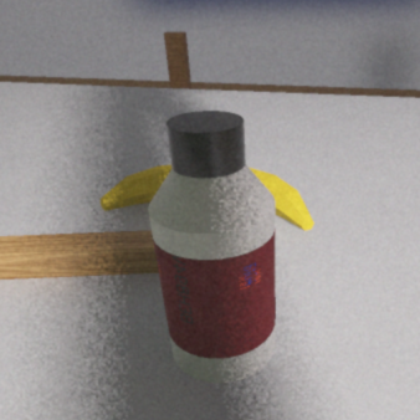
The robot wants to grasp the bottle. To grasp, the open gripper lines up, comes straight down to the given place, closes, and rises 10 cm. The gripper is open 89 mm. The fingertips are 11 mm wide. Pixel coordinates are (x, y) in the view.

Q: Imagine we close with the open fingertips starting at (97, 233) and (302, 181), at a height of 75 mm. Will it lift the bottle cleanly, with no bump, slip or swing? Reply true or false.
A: true
